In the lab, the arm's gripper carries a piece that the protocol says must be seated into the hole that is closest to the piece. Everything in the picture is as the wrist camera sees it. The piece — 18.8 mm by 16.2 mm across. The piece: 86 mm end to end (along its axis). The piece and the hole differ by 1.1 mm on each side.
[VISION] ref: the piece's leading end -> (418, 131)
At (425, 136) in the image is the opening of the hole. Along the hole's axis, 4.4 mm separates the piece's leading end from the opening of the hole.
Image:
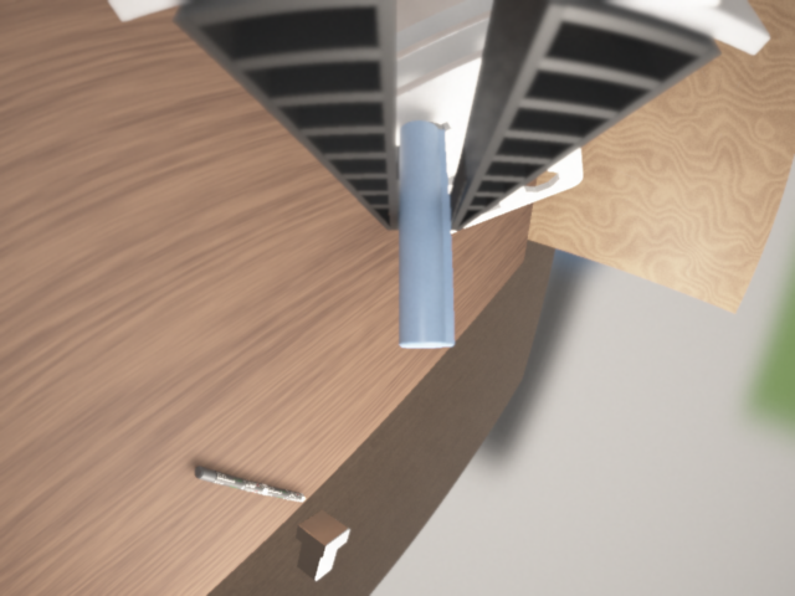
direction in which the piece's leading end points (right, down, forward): [0.00, -0.98, 0.20]
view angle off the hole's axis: 52°
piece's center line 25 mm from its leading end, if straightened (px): (434, 179)
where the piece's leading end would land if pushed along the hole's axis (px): (416, 123)

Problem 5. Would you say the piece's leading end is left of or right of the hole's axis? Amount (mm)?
2.0 mm left

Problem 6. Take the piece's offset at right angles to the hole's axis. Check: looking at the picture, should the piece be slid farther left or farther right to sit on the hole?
Farther right

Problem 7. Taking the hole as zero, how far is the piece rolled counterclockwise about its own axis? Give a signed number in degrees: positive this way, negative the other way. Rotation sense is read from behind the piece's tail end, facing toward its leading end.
-26

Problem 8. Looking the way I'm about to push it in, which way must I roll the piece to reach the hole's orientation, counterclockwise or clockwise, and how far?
Counterclockwise, 26°.

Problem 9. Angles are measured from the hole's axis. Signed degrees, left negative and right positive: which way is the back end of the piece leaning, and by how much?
-14°

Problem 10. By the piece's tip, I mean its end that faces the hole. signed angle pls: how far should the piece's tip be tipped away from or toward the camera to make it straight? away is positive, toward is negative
+3°

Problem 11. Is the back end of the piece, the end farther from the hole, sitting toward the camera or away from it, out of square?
Away from it

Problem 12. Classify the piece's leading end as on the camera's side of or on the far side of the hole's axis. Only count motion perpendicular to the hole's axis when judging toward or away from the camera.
camera's side

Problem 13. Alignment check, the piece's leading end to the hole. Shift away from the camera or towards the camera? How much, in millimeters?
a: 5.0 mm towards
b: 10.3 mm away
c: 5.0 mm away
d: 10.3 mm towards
b
